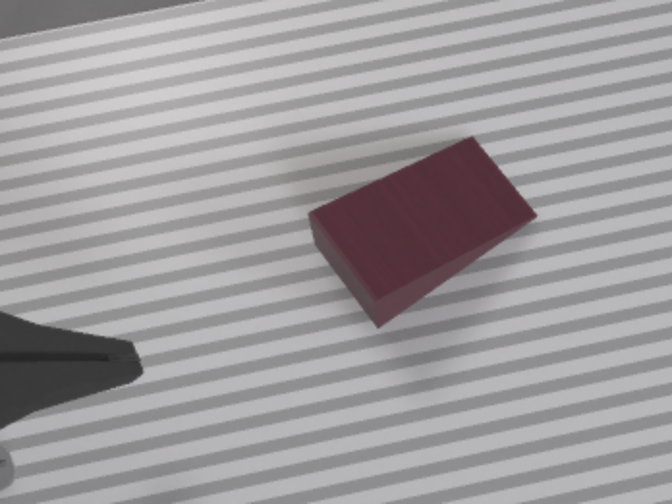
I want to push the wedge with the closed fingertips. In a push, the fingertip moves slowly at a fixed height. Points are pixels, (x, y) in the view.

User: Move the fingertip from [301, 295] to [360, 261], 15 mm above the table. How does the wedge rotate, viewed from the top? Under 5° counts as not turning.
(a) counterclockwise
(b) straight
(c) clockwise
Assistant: b
